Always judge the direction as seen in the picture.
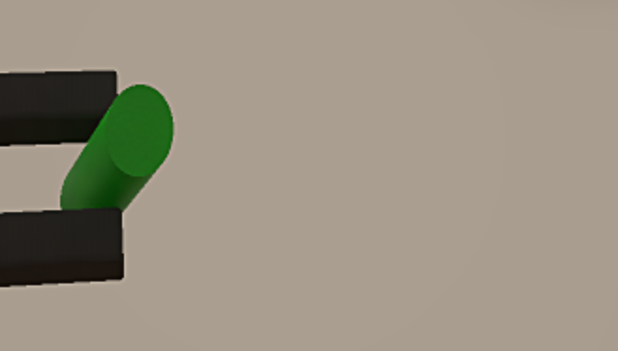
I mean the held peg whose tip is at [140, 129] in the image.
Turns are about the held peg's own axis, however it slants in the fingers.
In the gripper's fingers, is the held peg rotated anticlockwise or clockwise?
clockwise
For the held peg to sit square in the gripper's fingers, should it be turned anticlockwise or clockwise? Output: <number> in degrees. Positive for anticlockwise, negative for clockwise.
12.3
